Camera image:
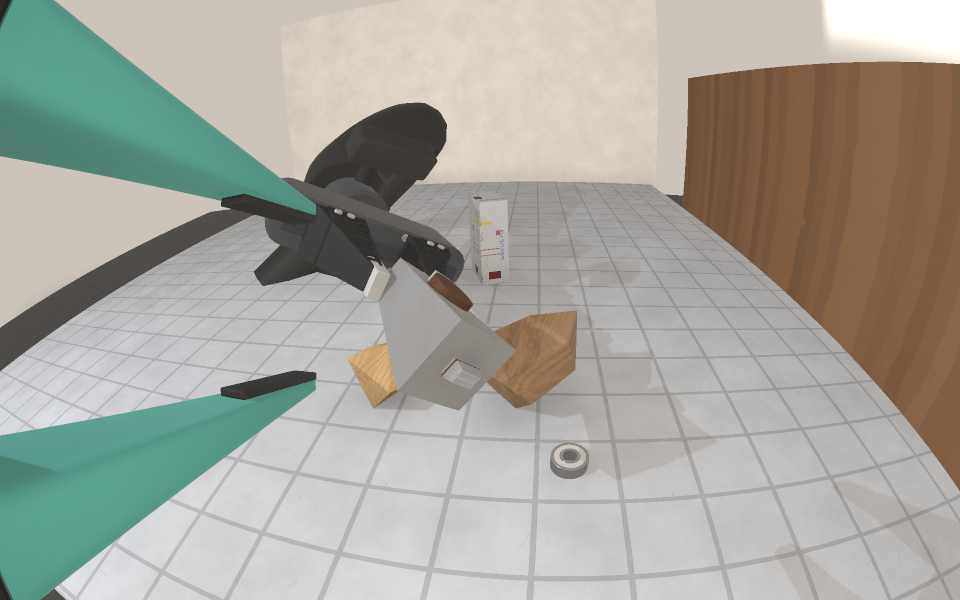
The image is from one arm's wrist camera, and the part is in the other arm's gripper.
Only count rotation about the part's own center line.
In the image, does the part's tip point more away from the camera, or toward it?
Toward
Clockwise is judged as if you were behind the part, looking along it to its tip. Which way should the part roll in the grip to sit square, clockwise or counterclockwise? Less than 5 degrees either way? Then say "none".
Clockwise
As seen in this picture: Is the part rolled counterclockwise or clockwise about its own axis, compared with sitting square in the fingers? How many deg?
Clockwise, 14.4 degrees
